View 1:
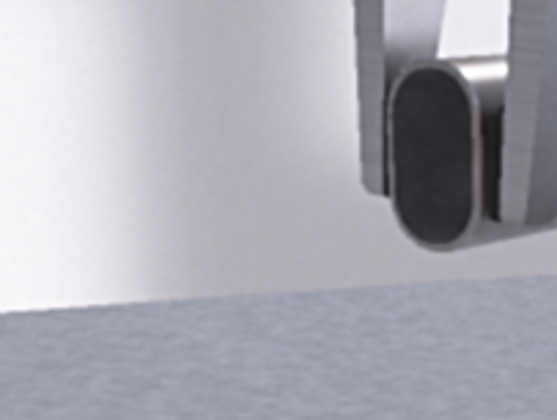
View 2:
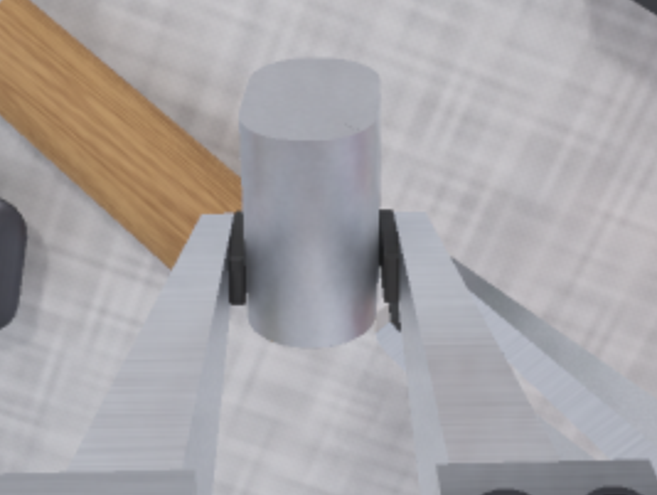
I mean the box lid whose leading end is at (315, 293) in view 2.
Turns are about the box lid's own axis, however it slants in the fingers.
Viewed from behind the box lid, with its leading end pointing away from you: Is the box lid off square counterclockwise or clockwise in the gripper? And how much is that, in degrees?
Clockwise, 5°
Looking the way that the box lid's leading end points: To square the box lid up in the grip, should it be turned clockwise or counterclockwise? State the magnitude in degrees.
Counterclockwise, 5°
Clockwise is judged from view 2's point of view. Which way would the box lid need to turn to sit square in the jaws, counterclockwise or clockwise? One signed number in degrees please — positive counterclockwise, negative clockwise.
5
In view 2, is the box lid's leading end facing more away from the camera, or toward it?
Away
